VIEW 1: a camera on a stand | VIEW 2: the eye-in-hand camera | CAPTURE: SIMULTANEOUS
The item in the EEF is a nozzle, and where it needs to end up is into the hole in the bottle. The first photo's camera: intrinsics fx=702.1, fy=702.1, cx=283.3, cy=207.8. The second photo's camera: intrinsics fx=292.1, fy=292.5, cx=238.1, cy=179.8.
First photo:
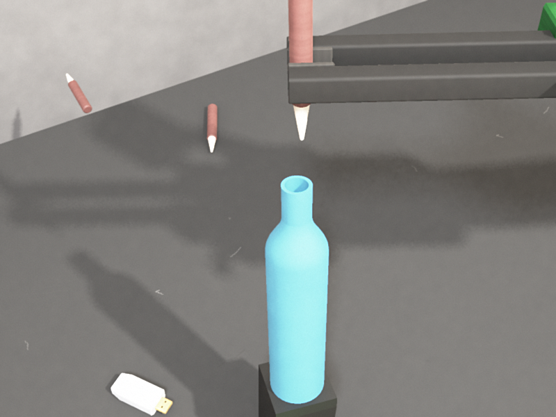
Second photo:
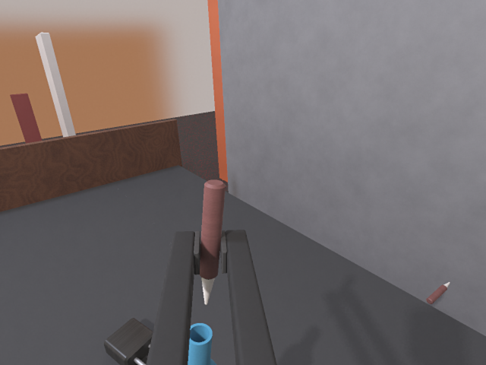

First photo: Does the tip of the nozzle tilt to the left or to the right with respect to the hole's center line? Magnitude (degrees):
0.7° right
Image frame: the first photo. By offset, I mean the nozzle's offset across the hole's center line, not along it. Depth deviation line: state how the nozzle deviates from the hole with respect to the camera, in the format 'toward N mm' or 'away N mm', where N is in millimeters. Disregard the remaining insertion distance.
away 2.2 mm
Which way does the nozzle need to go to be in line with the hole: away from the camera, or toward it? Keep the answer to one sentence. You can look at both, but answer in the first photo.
It needs to go toward the camera.
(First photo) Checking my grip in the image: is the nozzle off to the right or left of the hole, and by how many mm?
Right, 1.9 mm
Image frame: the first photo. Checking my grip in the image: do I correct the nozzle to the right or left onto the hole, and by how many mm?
Left, 1.9 mm
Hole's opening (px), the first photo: [296, 185]
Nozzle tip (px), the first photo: [301, 139]
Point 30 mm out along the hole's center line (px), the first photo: [296, 118]
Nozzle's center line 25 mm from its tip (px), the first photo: [301, 78]
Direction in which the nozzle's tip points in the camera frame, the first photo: [0.02, 0.79, 0.62]
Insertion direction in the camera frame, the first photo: [0.01, 0.78, 0.62]
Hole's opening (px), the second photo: [199, 333]
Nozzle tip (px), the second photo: [206, 303]
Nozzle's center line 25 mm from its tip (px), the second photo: [209, 254]
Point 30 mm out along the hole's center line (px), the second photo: [202, 281]
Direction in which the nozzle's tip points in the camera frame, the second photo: [-0.10, 0.94, 0.33]
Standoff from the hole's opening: 19.7 mm
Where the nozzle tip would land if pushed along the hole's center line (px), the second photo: [203, 337]
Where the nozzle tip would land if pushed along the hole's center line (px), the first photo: [301, 181]
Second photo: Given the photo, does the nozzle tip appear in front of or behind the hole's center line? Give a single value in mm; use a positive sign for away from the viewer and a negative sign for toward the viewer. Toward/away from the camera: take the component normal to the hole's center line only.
-1.9
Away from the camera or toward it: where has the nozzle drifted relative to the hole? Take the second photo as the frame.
Toward it
